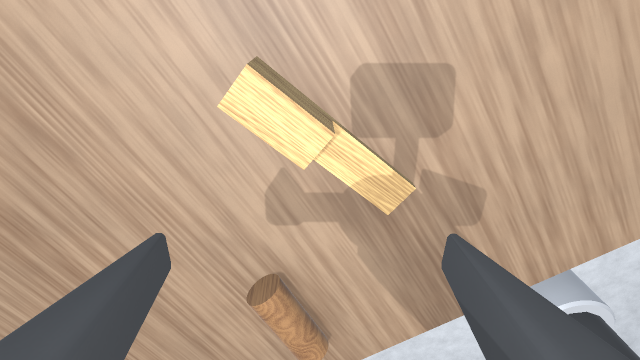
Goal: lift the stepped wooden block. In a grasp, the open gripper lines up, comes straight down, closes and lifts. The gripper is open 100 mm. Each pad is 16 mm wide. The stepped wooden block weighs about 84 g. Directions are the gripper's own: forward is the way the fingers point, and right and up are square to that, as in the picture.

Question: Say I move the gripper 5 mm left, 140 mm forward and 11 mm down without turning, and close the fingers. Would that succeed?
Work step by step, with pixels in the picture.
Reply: Open fingertips: [234, 144] and [368, 145]
Their height above the table: 22 mm
Way in: clear.
The fingers overlap it by 22 mm from their tips.
They meet a corner or a slope.
That's too steep for friction to hold.
Answer: No.

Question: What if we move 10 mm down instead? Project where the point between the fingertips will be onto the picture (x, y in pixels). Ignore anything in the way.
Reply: [308, 271]

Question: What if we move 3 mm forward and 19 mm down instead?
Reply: [307, 284]

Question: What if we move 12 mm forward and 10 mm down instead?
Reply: [308, 252]

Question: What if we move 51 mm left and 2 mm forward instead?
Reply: [168, 246]

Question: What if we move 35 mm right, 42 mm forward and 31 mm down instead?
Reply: [375, 249]

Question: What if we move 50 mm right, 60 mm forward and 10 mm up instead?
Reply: [407, 161]

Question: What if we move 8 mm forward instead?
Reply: [308, 236]

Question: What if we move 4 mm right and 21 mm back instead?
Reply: [320, 292]
